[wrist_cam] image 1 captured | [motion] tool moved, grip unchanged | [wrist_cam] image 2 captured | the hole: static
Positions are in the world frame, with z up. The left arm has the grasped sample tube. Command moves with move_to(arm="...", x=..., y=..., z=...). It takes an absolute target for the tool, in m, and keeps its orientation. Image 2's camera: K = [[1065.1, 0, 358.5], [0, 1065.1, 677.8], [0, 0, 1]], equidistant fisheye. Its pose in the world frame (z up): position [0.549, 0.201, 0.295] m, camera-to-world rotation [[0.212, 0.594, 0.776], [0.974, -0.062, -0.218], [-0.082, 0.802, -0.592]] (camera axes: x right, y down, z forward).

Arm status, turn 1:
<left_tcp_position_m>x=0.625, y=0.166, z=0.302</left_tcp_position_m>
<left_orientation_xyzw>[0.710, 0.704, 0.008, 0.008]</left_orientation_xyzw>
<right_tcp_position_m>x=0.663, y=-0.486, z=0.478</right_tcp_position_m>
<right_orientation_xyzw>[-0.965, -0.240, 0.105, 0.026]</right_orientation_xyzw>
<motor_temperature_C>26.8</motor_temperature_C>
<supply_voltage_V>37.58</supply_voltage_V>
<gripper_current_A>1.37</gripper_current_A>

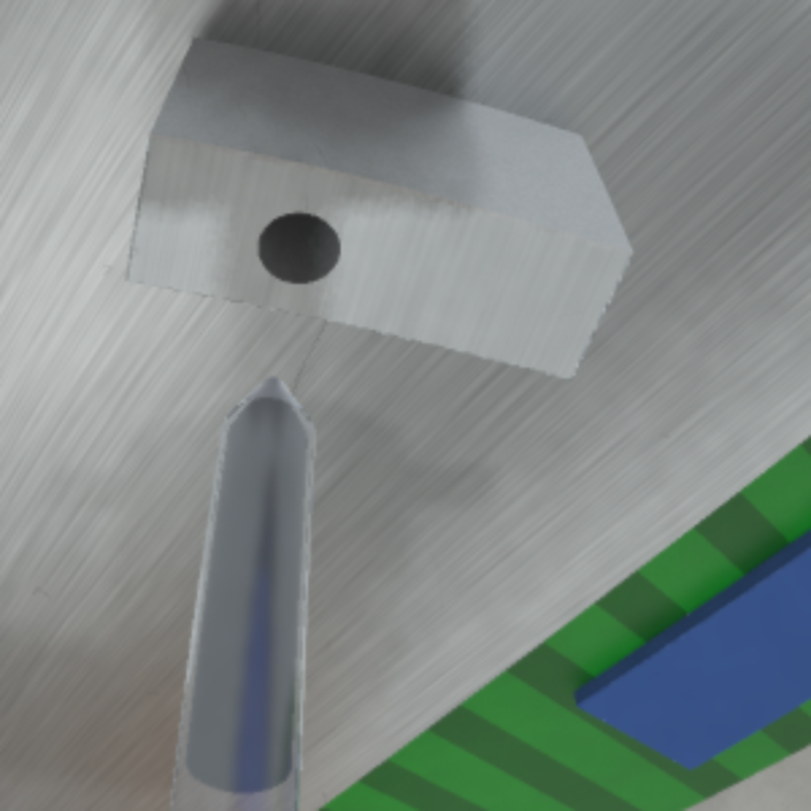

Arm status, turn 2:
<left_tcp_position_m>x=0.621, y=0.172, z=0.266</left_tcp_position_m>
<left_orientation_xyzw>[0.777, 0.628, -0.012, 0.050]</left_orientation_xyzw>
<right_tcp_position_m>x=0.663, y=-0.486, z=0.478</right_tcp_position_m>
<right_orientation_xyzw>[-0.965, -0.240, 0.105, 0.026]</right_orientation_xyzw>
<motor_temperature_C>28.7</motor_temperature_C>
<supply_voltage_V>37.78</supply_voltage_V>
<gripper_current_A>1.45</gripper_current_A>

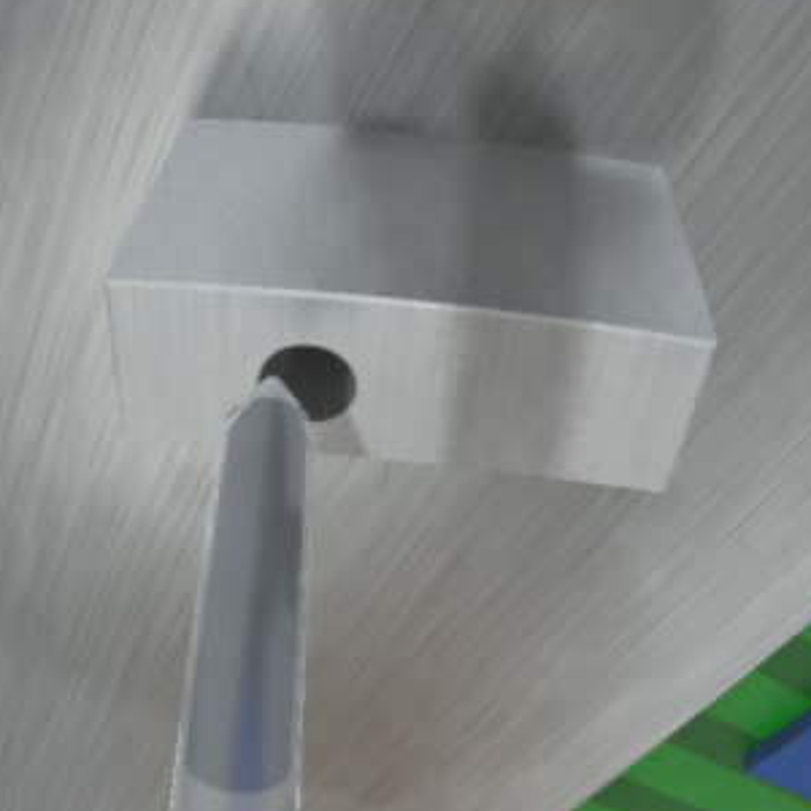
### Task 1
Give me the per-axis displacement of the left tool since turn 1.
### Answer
x=-0.004, y=0.006, z=-0.036
